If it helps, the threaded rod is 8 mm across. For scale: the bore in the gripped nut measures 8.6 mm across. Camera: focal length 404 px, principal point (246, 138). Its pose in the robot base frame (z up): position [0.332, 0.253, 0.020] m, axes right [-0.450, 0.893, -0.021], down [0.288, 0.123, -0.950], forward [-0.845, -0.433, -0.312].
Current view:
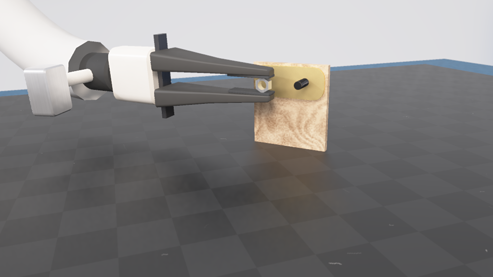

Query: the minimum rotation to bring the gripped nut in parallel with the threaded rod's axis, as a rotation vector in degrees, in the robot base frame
[0, 0, 1]
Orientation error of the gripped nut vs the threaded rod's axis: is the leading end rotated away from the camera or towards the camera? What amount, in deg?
Can't tell exactly from this view: probably between 5.0 degrees towards and 28.0 degrees away. I'd look again from closer, or from another side.
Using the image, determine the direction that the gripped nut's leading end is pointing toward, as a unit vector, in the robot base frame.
[-1.00, 0.05, 0.00]
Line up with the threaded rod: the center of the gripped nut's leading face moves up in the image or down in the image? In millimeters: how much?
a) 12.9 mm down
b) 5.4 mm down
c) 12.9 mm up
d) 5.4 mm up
a
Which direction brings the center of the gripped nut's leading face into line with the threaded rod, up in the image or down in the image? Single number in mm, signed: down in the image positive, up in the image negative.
12.9
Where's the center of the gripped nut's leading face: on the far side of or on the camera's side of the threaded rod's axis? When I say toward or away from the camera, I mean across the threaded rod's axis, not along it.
far side
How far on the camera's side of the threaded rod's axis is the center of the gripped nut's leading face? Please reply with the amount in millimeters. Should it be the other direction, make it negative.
-27.3
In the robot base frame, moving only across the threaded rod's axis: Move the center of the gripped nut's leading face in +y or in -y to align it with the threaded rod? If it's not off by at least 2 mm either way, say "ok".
+y
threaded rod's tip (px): (297, 85)
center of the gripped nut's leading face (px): (265, 83)
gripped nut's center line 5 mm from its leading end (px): (262, 84)
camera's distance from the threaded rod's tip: 36.5 cm
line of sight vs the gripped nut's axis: 28.9 degrees
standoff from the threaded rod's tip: 3.1 mm
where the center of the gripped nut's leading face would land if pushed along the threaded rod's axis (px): (266, 83)
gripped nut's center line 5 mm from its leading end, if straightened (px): (263, 84)
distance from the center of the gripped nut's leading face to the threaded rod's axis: 30.2 mm
